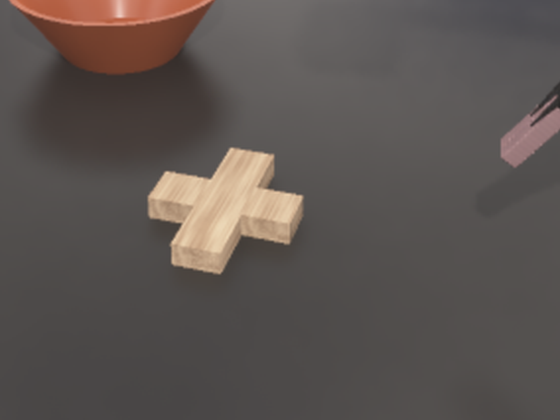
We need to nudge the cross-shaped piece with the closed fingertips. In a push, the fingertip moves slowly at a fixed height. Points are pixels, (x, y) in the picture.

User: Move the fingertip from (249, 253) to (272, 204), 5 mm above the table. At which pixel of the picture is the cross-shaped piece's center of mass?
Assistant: (226, 206)

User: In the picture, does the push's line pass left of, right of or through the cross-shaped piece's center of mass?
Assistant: Right of it

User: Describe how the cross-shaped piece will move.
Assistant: It slides, and turns counterclockwise by about 35° (seen from above).
